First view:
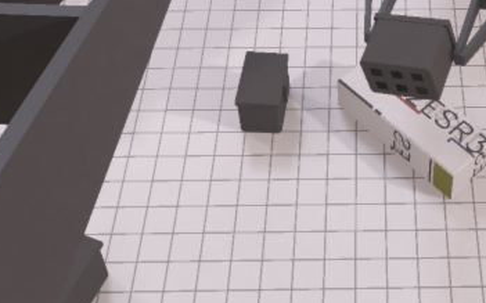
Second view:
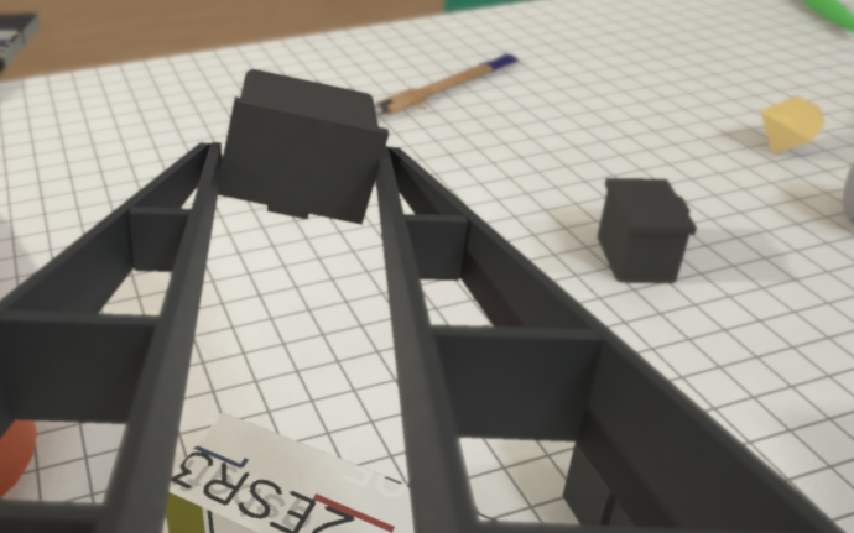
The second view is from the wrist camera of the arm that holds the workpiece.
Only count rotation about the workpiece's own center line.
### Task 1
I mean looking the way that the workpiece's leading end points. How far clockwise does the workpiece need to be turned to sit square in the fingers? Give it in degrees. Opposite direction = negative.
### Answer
-11
